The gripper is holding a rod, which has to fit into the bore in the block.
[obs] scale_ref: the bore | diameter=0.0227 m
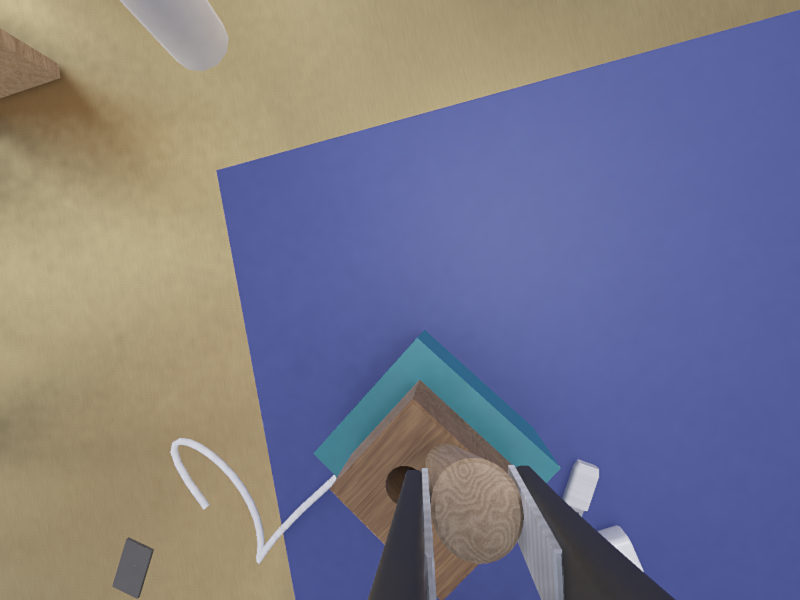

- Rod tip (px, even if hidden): x=446, y=466
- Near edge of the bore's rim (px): x=408, y=466
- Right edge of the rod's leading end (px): x=465, y=470
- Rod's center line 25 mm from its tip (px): x=450, y=471
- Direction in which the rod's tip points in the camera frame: [0.05, 0.35, 0.93]
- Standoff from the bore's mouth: 7 mm
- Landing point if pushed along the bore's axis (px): x=446, y=460

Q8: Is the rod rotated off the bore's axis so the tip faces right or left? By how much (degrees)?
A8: 2° left

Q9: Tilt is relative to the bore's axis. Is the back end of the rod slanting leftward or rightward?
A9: It slants rightward.

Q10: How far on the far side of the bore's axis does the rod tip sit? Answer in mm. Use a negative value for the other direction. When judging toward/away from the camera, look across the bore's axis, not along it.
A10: -19

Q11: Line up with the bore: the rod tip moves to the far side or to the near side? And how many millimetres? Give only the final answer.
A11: 19 mm to the far side

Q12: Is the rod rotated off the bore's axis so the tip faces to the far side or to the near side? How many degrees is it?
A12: 21° to the far side

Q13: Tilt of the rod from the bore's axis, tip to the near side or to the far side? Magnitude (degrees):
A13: 21° to the far side
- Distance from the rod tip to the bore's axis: 28 mm
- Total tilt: 21°
